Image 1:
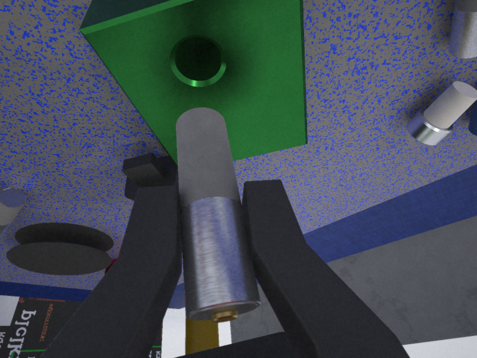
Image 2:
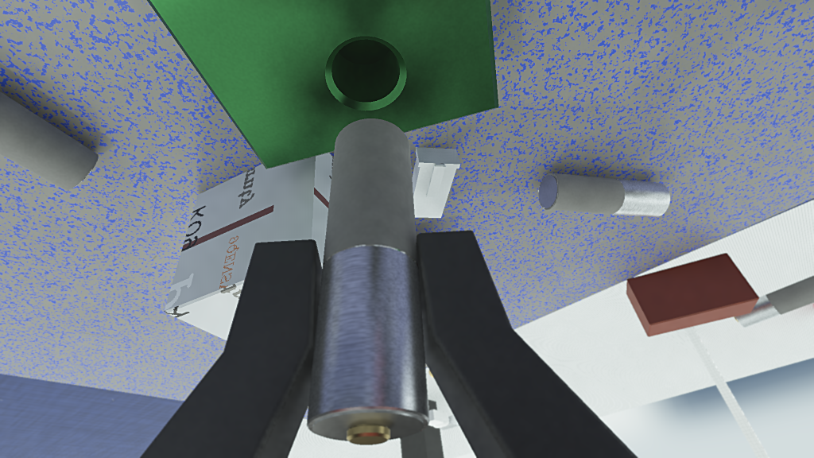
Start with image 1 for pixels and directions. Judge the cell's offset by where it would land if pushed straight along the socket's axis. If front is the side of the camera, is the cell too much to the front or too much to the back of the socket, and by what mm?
Too much to the back, 1.9 mm.

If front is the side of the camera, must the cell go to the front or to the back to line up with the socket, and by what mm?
To the front, 1.9 mm.

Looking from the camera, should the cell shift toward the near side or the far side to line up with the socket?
Near side

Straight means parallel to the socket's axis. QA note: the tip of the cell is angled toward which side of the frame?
Left

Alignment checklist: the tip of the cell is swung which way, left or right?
left
